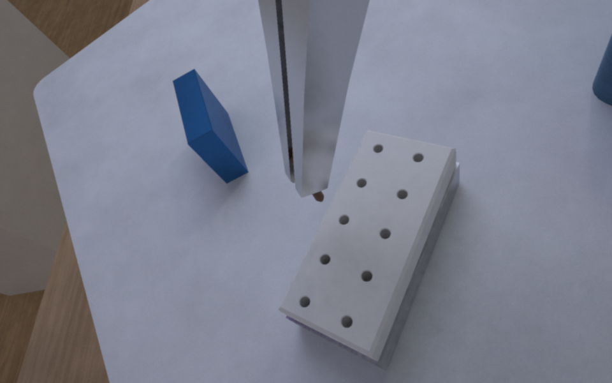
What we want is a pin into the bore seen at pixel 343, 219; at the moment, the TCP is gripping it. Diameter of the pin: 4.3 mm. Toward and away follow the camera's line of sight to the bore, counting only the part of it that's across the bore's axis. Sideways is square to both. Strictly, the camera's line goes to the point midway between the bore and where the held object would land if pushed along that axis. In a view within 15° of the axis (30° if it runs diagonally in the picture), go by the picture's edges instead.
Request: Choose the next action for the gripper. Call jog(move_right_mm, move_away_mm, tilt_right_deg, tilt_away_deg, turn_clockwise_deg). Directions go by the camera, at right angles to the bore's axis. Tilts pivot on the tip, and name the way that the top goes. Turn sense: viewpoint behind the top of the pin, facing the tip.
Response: jog(4.2, -6.1, 0, 0, 0)
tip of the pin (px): x=321, y=199
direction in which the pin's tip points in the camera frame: [0.32, 0.48, 0.82]
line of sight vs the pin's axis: 33°
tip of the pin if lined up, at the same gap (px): x=335, y=204
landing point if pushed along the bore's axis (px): x=330, y=214
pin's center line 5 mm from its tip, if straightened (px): x=317, y=194
